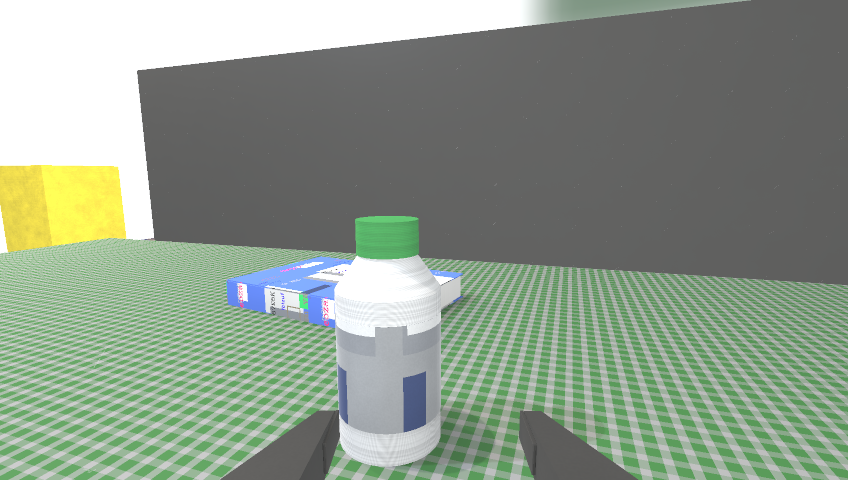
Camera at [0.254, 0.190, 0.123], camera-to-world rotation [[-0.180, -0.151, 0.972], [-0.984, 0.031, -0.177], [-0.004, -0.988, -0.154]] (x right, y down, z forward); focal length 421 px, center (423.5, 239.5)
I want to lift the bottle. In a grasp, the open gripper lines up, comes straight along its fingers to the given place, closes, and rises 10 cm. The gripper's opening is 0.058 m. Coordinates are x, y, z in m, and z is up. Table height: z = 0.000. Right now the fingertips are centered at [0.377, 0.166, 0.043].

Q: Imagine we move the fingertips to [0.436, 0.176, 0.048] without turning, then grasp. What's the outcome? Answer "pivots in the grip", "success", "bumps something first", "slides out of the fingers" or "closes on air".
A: success

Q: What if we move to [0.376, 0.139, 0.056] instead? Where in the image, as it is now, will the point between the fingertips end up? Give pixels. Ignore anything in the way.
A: [511, 380]
